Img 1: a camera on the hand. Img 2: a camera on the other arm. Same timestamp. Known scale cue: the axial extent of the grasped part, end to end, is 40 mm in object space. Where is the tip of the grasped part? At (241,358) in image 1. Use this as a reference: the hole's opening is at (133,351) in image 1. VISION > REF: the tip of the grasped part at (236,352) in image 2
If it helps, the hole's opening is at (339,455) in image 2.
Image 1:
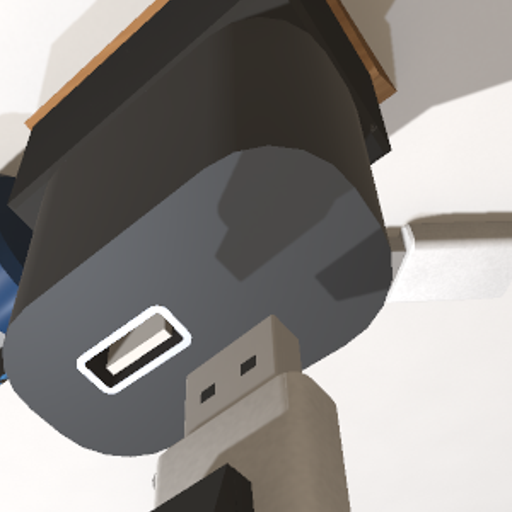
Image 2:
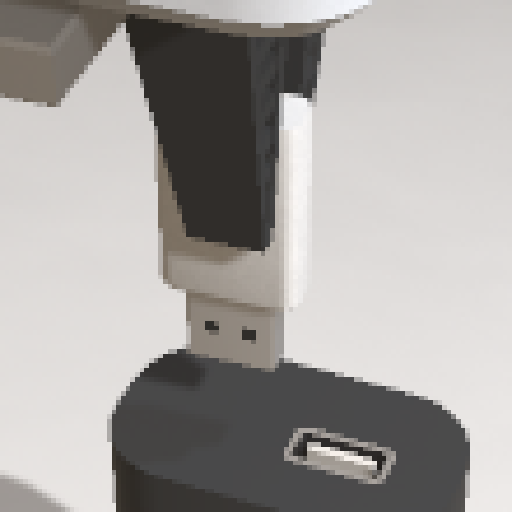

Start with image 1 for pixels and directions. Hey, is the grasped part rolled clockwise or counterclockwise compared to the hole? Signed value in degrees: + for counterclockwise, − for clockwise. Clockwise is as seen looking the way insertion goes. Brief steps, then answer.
Across its tip, its midline runs from (199,387) to (286,326)
Matched to the hole, that would run from (197,385) to (288,328)
So it's rolled about 4° counterclockwise
=> 4
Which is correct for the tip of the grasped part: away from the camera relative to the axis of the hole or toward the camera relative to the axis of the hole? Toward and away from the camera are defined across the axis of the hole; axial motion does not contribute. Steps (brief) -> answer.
Image 1: tip at (241,358), hole at (133,351)
Image 2: tip at (236,352), hole at (339,455)
Let g be the gap along the axis, d the offset away from image 1's camera, and s the offset to the right in image 1
s ≈ 12.3 mm
In image 1 it looks -0.8 mm out along the axis: 0.6 g + 0.8 d - 0.08 s = -0.8
In image 2 it looks -14.1 mm across the axis (right is positive): 0.88 d - 0.48 s = -14.1
Solving: g = 12.7 mm, d = -9.3 mm
=> toward
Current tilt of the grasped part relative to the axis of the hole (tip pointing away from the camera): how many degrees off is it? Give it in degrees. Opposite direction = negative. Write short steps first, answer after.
Tip at (241,358)
10 mm back along its center line: (243,421)
If it were straight, that would be at (243,421)
The difference has a component of 0.0 px away from the camera
At about 7.8 px/mm, that's 0.0 / 7.8 = 0.0 mm
Its rear end leans asin(0.0 / 10) = 0° that way
=> 0
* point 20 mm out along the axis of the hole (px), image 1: (120,465)
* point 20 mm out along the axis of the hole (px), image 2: (343,344)
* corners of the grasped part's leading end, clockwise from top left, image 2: (199,332), (285,351), (274,372), (187,353)
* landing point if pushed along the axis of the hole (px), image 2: (237,420)
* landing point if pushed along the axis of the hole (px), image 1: (239,290)
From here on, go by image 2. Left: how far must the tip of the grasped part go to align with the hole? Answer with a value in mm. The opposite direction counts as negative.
-13.8
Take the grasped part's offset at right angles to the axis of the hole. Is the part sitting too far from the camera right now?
Yes
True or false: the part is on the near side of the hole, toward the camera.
False
